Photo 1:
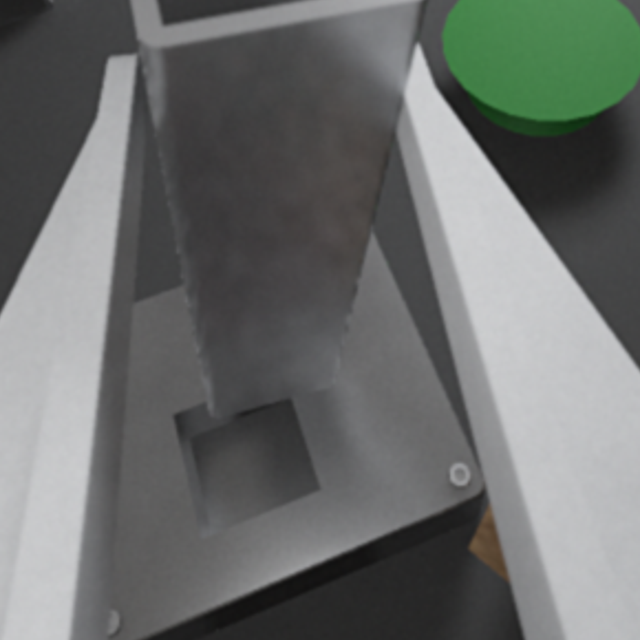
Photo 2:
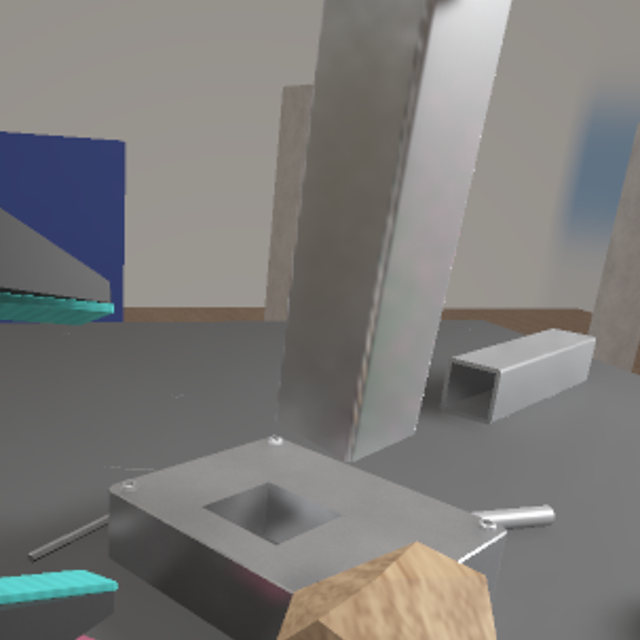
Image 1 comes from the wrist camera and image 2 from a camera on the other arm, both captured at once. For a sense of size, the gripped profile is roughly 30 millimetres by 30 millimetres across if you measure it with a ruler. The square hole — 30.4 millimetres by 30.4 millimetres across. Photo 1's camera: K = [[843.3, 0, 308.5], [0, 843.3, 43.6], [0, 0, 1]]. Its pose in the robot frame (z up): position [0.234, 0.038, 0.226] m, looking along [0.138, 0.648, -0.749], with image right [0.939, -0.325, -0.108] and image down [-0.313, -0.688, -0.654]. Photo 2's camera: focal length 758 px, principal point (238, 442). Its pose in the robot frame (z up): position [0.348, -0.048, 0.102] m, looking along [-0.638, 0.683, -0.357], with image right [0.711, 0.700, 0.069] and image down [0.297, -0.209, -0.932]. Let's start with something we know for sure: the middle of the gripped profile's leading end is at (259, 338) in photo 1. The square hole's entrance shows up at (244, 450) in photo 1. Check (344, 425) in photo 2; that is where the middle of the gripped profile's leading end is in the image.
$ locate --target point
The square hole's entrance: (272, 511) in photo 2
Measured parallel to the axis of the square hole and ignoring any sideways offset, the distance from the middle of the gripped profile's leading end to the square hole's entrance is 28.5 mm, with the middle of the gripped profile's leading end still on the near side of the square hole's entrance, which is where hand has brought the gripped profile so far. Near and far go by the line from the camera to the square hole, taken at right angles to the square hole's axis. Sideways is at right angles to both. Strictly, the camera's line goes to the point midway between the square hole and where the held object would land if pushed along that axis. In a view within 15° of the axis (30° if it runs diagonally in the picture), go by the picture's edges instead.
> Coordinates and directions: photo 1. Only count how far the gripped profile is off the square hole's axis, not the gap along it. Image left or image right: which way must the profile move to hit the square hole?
Image left

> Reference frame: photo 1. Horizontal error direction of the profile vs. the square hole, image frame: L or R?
R
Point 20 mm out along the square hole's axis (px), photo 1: (230, 425)

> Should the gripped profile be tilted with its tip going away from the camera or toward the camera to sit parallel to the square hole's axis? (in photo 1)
Toward

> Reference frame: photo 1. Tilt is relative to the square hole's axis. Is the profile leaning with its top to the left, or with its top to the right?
Top to the right

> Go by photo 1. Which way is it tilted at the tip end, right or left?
left
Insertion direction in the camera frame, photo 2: [-0.07, 0.93, 0.36]
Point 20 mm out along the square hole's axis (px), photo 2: (278, 449)

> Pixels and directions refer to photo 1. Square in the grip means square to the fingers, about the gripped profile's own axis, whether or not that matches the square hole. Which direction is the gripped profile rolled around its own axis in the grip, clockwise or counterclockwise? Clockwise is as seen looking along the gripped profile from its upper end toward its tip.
Counterclockwise
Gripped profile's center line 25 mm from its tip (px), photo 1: (259, 300)
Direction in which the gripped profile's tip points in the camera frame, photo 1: [-0.05, 0.61, 0.79]
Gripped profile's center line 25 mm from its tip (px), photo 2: (358, 345)
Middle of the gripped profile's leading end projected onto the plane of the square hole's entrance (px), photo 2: (333, 513)
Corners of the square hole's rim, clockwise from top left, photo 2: (201, 506), (269, 482), (343, 515), (276, 545)

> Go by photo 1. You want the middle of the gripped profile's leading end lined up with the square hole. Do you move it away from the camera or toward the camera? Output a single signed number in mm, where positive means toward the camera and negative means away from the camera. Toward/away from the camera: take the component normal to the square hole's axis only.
12

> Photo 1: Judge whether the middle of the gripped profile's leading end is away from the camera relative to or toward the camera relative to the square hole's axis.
Away

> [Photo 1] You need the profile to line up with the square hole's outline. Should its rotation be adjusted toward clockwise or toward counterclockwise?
It should be adjusted toward counterclockwise.

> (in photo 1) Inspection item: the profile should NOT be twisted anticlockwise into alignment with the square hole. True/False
False
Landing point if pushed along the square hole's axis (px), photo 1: (276, 380)
